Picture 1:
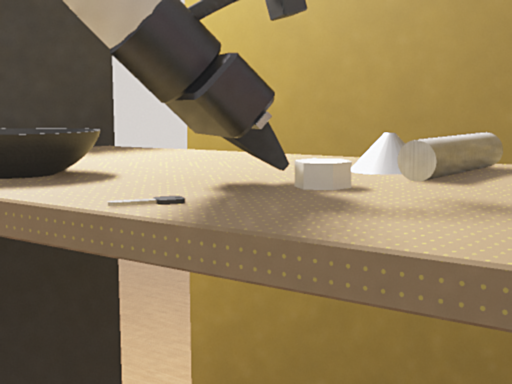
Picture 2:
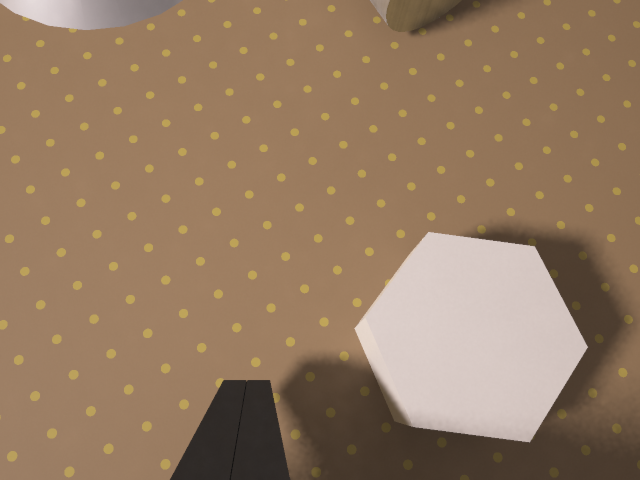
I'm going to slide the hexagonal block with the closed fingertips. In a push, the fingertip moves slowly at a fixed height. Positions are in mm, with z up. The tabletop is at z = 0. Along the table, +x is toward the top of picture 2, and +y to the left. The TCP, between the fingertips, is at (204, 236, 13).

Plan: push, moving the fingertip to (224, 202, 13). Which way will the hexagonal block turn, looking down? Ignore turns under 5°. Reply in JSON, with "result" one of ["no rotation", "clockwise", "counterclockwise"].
{"result": "clockwise"}
